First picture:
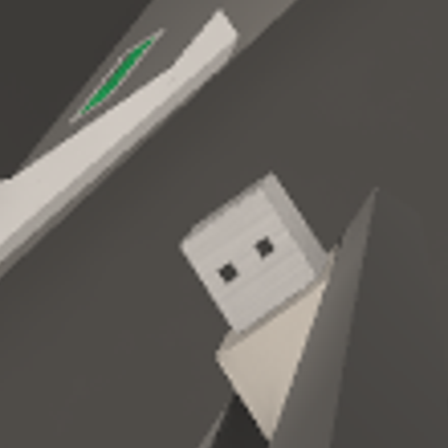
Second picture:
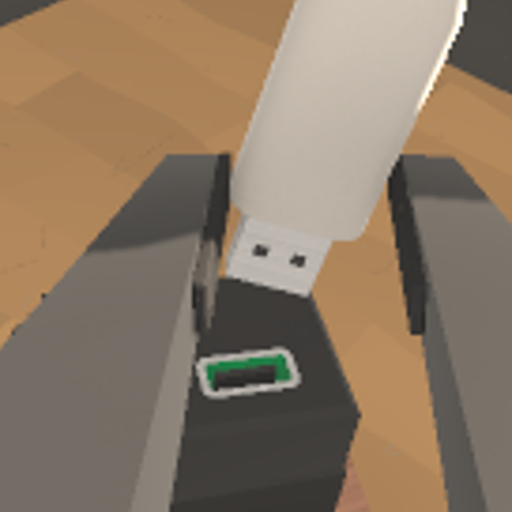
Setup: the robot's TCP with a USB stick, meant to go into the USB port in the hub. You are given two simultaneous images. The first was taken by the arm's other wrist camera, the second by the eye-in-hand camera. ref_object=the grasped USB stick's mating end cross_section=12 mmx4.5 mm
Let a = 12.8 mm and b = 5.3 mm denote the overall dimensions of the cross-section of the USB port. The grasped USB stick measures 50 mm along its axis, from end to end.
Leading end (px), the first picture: (226, 207)
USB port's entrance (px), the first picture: (117, 75)
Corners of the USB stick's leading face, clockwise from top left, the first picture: (193, 226), (272, 170), (259, 188), (178, 245)
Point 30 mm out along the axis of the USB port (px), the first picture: (279, 276)
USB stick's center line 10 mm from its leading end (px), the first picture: (274, 282)
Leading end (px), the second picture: (266, 277)
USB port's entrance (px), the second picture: (248, 372)
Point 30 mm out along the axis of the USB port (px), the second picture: (276, 226)
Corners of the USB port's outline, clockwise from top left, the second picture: (203, 364), (283, 354), (293, 380), (211, 391)
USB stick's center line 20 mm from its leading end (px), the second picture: (315, 160)
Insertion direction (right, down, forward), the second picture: [-0.16, 0.76, 0.62]
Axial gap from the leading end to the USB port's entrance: 0.020 m
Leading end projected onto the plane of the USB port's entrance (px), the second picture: (248, 371)
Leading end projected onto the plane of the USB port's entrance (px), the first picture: (118, 74)
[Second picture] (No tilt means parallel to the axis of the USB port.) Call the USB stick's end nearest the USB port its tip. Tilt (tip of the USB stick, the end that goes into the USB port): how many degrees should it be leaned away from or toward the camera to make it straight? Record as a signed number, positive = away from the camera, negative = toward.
7°
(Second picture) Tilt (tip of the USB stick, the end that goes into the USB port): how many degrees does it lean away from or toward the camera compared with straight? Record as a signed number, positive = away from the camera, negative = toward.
-7°
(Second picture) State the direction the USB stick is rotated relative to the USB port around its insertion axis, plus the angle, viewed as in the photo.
clockwise, 17°
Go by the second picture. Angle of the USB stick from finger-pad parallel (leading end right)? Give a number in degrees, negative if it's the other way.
-19
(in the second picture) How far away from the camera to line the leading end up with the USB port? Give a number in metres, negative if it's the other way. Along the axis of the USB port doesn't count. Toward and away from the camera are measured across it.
0.000
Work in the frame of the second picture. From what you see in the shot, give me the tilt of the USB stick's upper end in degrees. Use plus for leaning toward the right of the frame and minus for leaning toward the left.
10°
